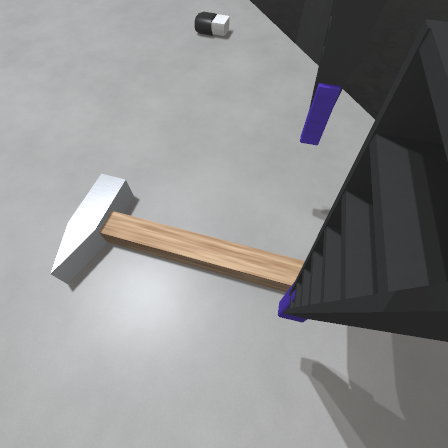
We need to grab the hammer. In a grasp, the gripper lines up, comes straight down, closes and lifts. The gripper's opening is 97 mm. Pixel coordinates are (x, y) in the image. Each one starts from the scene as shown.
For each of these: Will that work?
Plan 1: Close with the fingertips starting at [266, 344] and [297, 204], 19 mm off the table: No.
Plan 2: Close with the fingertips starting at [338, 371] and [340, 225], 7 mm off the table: No.
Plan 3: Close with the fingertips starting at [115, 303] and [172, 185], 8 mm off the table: Yes.
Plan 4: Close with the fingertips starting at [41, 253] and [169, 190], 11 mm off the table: Yes.
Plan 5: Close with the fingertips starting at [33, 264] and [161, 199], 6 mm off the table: Yes.
